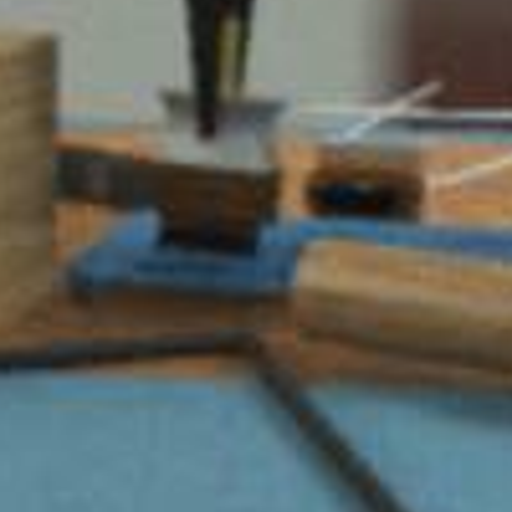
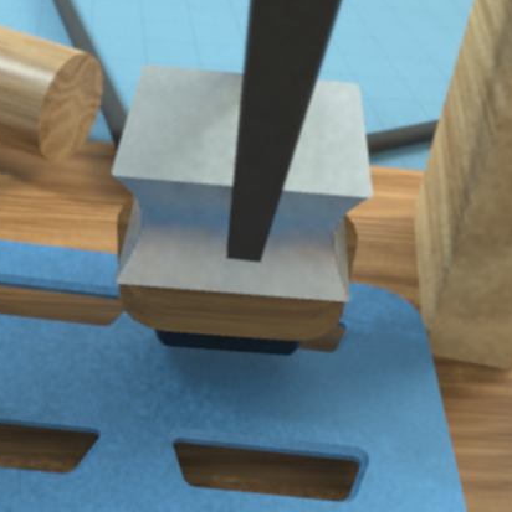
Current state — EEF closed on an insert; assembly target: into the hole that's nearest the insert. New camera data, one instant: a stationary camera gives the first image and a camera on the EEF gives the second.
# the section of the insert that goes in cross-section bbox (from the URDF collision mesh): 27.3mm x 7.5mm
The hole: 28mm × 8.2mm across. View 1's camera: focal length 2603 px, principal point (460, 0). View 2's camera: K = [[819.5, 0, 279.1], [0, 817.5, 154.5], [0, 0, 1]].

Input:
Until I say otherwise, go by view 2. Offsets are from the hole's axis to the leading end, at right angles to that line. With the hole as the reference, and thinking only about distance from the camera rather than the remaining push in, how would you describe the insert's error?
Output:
Closer to the camera than the target
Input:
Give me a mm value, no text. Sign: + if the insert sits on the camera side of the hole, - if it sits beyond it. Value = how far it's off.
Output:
7.9
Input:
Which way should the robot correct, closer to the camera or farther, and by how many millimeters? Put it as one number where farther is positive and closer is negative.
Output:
+7.9 mm
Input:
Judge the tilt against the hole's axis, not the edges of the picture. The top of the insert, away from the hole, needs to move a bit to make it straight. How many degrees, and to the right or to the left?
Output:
3° to the right
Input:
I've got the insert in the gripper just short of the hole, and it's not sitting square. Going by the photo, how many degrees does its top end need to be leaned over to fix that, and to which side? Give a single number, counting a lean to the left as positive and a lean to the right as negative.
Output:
-3°
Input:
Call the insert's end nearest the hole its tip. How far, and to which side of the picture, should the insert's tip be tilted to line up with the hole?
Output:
3° to the left
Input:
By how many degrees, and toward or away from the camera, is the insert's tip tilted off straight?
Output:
7 degrees, away from the camera.
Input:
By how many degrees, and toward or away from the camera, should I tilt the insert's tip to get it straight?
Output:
7 degrees, toward the camera.
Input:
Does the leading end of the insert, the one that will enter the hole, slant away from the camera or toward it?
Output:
away
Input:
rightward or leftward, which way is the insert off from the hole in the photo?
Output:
leftward
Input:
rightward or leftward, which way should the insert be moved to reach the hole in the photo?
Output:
rightward
